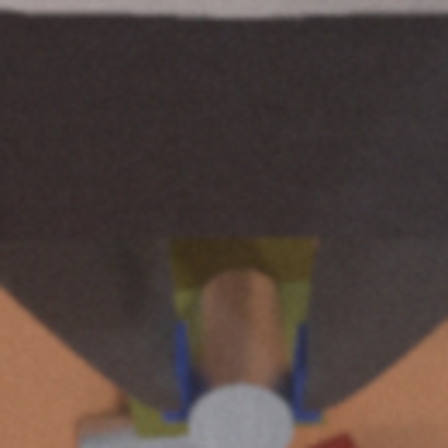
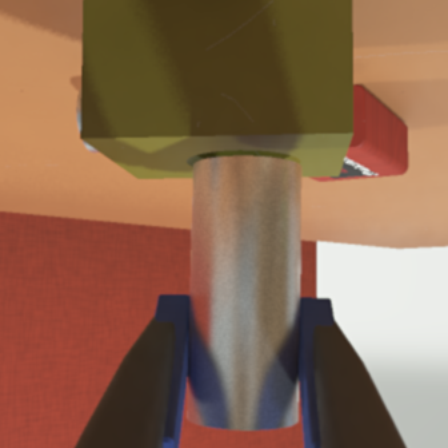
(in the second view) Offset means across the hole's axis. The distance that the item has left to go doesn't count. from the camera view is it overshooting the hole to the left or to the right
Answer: to the right

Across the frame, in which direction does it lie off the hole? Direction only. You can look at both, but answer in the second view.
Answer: right

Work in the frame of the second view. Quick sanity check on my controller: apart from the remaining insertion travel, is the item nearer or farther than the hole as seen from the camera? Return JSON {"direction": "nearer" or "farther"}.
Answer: {"direction": "nearer"}

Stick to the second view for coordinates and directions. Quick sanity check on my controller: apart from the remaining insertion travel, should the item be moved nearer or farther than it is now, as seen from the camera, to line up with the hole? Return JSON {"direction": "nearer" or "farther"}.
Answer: {"direction": "farther"}

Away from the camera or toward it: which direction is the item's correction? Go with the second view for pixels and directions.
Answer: Away from the camera.
